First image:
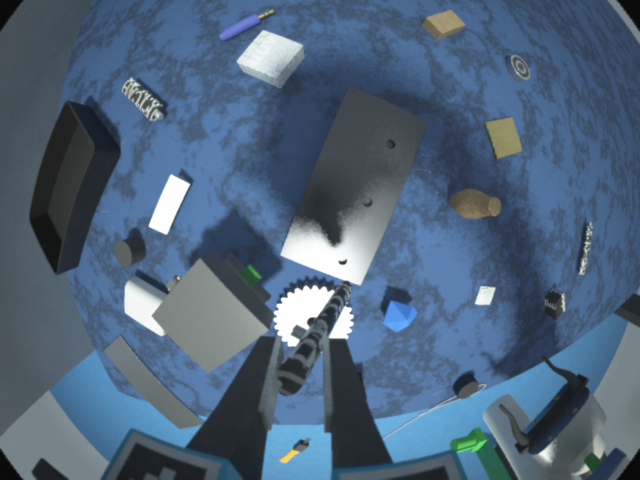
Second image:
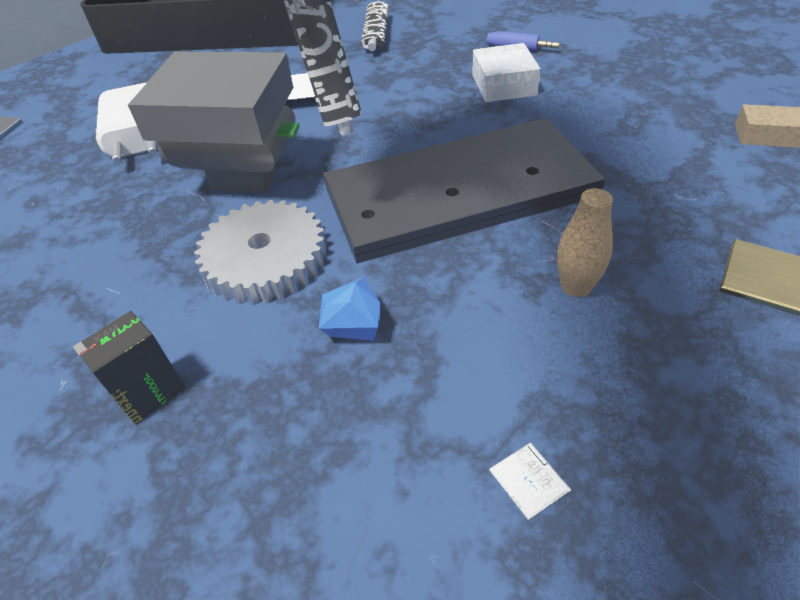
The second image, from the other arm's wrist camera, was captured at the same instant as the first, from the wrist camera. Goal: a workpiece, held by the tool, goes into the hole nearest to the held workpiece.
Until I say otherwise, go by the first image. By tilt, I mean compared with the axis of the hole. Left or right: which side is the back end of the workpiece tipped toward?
Left

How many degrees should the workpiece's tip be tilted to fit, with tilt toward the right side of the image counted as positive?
-16°

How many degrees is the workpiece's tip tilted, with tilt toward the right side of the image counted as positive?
16°

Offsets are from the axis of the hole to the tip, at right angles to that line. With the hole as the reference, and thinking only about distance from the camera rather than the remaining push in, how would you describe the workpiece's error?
Further from the camera than the target

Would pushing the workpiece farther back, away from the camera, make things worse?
Yes

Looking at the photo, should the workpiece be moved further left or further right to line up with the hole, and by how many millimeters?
Further right, 3.6 mm

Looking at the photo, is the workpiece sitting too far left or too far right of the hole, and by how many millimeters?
Too far left, 3.6 mm

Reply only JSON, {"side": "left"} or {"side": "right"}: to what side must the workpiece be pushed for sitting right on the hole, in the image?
{"side": "right"}

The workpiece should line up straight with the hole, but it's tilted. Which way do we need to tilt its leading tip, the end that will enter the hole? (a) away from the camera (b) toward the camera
b
